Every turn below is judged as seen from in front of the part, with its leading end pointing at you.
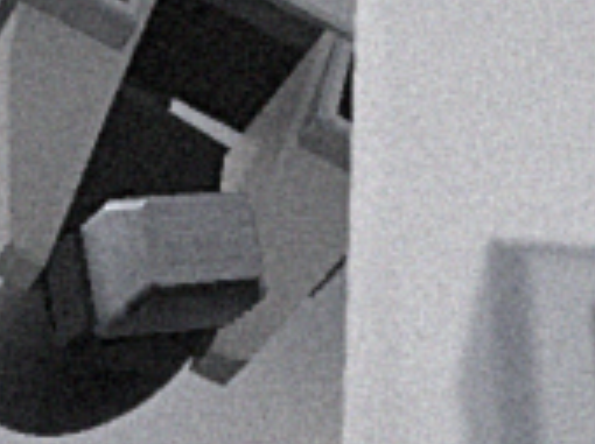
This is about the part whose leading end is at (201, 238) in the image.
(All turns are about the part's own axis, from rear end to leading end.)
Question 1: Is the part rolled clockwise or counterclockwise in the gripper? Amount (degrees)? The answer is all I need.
Counterclockwise, 32°
